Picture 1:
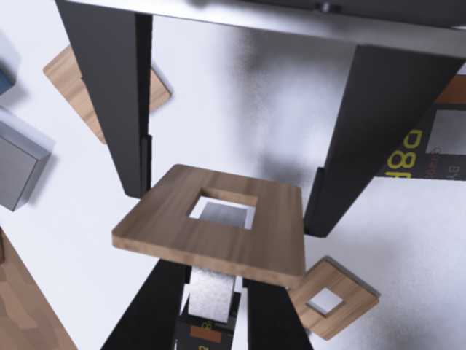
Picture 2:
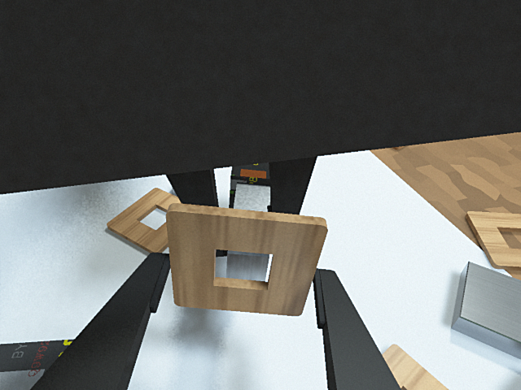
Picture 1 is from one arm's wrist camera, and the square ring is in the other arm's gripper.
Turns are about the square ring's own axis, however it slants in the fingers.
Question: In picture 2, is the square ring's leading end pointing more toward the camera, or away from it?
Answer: away
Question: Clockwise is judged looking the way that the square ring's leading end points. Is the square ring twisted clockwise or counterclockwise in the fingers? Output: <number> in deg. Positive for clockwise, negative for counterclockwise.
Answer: 0
